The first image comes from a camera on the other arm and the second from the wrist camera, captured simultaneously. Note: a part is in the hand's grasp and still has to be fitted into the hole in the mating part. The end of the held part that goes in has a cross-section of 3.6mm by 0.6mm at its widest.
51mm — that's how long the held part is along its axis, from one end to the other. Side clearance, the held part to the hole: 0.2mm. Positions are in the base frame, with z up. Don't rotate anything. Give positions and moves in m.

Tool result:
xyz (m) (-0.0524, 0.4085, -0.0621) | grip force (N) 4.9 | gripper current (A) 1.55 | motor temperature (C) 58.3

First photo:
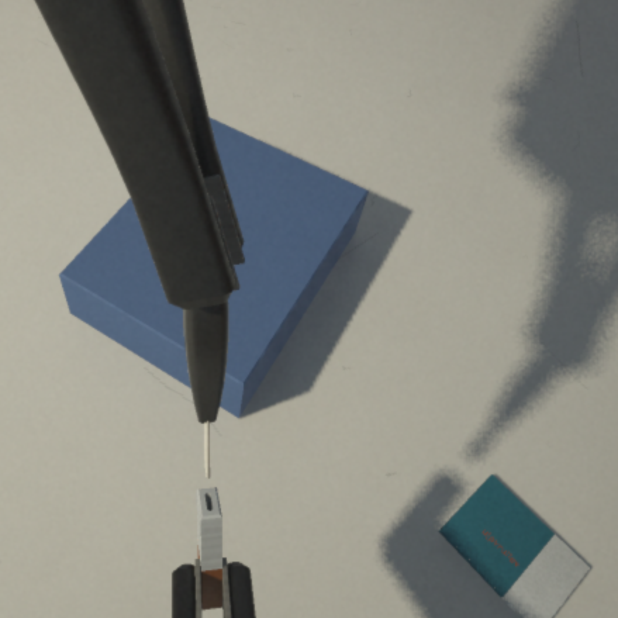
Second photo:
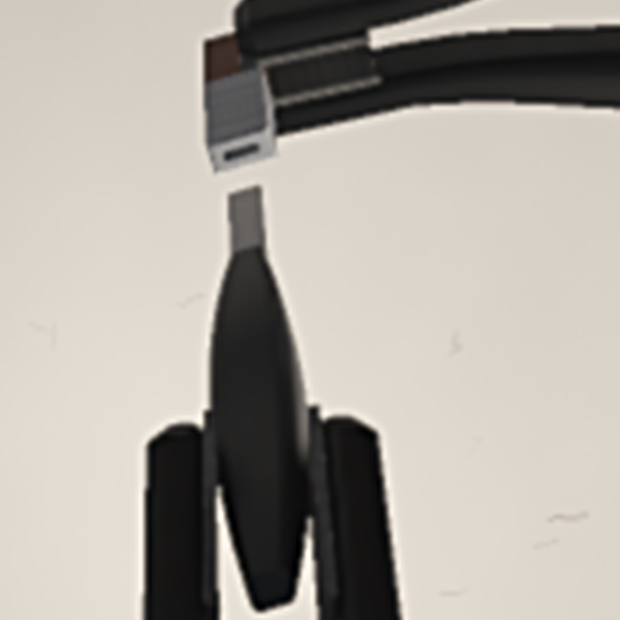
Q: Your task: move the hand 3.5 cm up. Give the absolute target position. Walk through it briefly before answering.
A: Now at (-0.0524, 0.4085, -0.0621)
Move by (0.0000, 0.0000, 0.0350)
x: -0.0524 + 0.0000 = -0.0524
y: 0.4085 + 0.0000 = 0.4085
z: -0.0621 + 0.0350 = -0.0271
Answer: (-0.0524, 0.4085, -0.0271)
